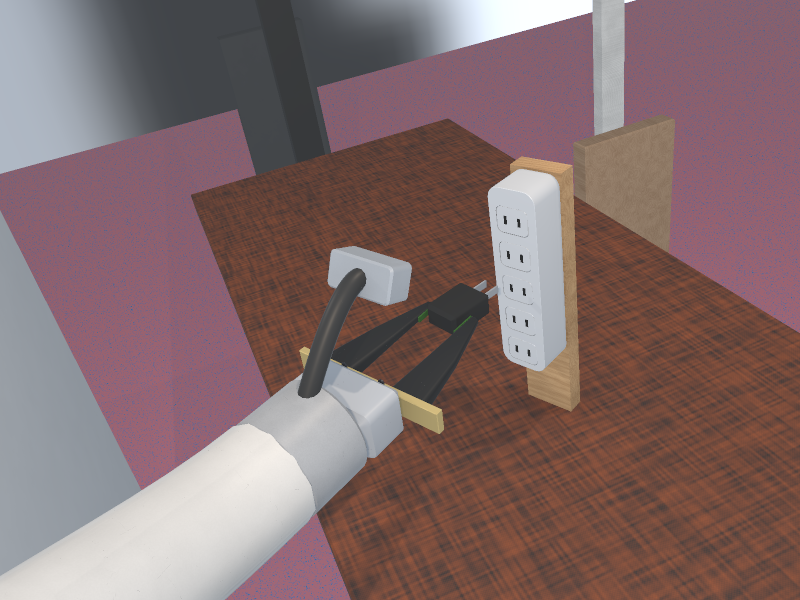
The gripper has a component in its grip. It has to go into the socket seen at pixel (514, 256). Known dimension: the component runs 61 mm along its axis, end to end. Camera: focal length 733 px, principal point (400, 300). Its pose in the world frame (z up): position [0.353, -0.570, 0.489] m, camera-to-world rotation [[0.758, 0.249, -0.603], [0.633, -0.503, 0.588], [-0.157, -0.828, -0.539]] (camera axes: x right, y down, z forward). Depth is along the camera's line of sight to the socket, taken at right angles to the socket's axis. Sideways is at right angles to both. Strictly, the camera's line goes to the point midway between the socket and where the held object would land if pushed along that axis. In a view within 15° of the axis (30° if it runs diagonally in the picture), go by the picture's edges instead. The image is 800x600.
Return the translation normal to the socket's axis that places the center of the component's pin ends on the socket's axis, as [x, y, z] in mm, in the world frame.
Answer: [10.2, -0.3, 19.3]

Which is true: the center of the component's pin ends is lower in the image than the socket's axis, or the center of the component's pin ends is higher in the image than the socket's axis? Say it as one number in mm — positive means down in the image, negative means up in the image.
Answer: 6

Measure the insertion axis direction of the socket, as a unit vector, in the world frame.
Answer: [0.03, 1.00, 0.00]

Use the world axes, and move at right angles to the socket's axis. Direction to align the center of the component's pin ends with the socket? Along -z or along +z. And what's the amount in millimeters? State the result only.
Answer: +z, 19 mm

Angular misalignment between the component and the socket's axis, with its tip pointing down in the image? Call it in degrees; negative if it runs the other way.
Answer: 4

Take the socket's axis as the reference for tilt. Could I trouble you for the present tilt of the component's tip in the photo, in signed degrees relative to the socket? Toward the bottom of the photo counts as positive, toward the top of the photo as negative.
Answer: +4°

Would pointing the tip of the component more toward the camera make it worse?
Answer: Yes

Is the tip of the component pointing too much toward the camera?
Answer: Yes

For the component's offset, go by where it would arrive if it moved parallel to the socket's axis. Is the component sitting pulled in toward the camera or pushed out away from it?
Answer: Pushed out away from the camera, 21 mm.

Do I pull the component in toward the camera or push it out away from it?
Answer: Pull it in toward the camera, 21 mm.
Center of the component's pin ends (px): (491, 285)
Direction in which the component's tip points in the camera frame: [0.73, -0.47, 0.50]
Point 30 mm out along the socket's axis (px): (493, 274)
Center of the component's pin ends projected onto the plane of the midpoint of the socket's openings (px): (506, 274)
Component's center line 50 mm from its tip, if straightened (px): (454, 317)
